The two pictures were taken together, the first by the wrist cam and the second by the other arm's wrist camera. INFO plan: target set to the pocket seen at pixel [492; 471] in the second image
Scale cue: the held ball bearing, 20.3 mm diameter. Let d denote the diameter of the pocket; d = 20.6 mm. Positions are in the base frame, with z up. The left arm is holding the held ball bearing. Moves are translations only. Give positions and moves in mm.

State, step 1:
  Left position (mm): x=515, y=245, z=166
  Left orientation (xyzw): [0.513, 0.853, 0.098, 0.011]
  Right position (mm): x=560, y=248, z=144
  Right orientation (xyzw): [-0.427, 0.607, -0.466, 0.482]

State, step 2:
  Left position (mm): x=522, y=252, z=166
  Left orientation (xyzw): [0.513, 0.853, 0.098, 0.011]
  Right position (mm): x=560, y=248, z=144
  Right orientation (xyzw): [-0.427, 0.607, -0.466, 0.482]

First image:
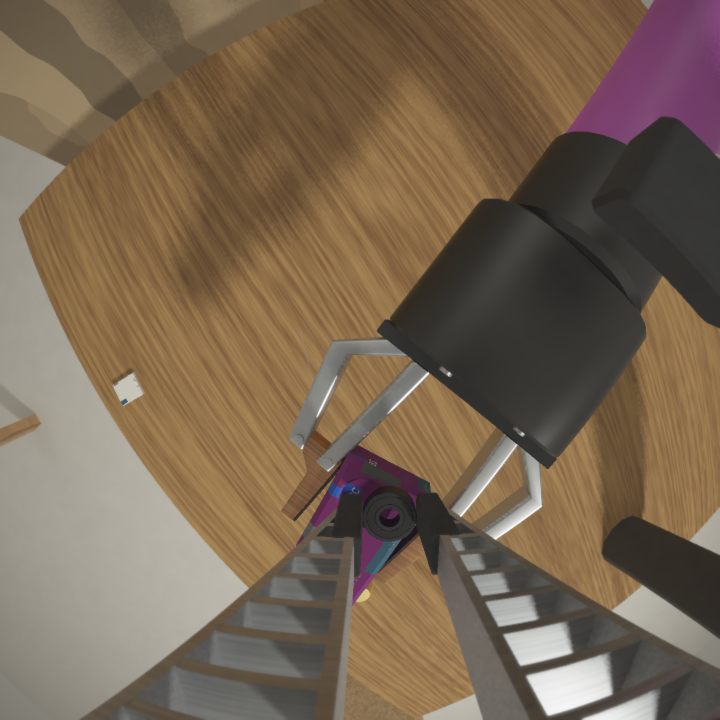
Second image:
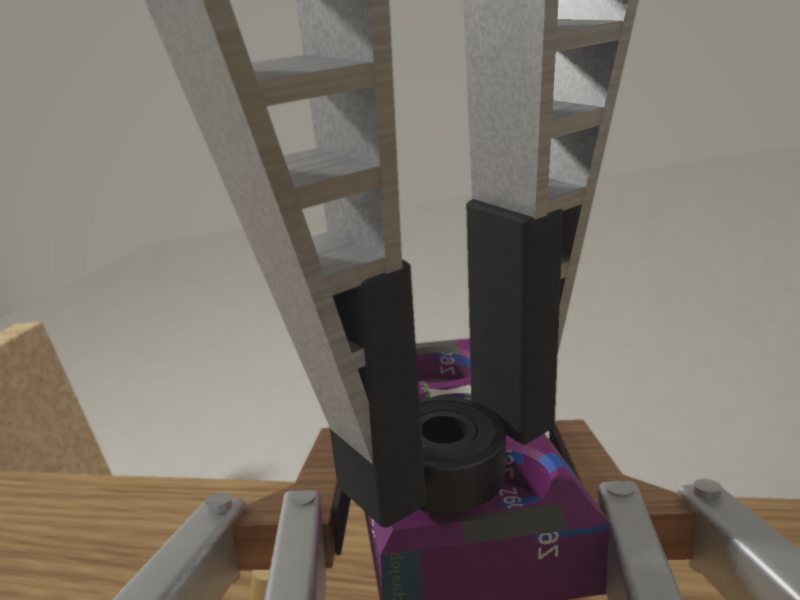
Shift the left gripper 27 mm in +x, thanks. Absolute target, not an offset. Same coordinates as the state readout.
x=549, y=252, z=166
